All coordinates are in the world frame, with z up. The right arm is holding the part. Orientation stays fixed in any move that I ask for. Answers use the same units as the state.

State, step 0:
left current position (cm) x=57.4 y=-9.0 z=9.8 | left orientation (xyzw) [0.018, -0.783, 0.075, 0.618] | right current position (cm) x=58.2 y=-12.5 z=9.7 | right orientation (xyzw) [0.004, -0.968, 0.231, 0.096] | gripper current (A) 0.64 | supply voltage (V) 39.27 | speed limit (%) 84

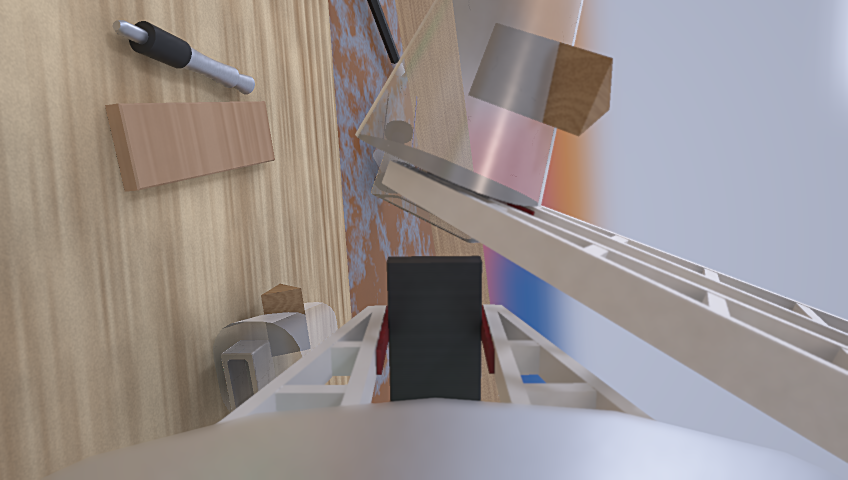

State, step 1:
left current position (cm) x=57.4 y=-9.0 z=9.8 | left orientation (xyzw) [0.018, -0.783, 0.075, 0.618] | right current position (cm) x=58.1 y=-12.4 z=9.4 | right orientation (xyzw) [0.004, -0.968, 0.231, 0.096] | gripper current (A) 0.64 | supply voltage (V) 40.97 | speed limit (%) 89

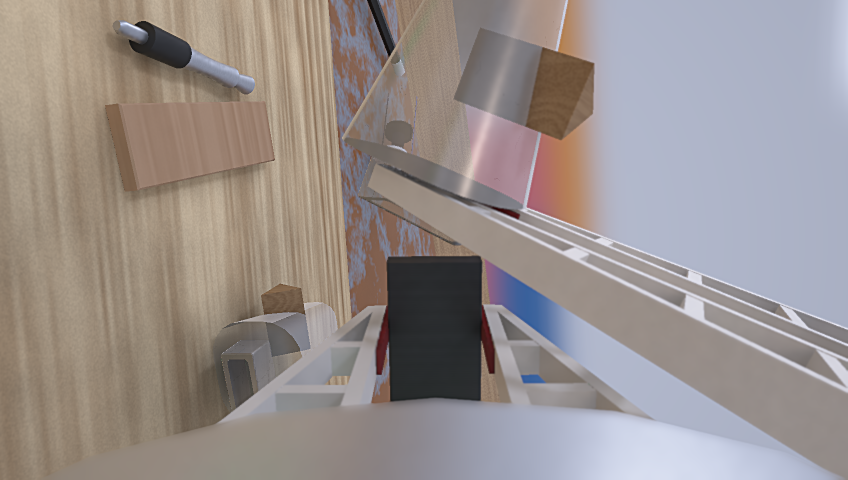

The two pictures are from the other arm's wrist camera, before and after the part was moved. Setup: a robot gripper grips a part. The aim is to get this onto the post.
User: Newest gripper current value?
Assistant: 0.64 A
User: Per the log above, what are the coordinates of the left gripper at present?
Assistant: x=57.4 y=-9.0 z=9.8
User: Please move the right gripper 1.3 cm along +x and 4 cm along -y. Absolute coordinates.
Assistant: x=59.4 y=-16.4 z=9.4
